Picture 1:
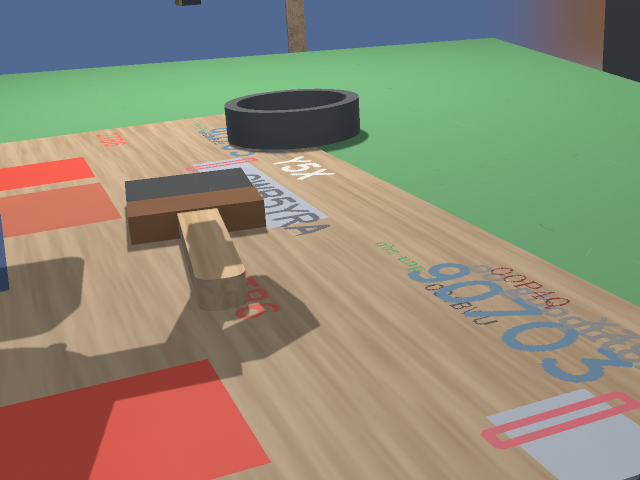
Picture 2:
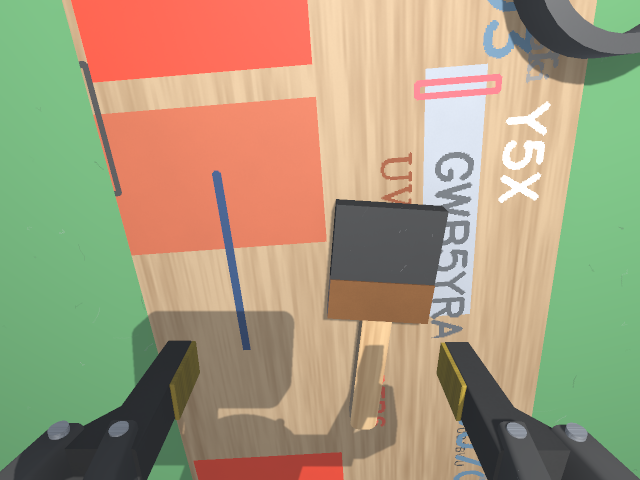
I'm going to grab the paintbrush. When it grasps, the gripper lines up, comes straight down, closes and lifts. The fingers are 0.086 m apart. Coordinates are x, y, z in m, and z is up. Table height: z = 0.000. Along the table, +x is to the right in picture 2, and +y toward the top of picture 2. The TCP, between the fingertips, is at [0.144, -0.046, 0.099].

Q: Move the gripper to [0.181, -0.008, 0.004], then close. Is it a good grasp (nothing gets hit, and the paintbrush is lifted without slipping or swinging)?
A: No
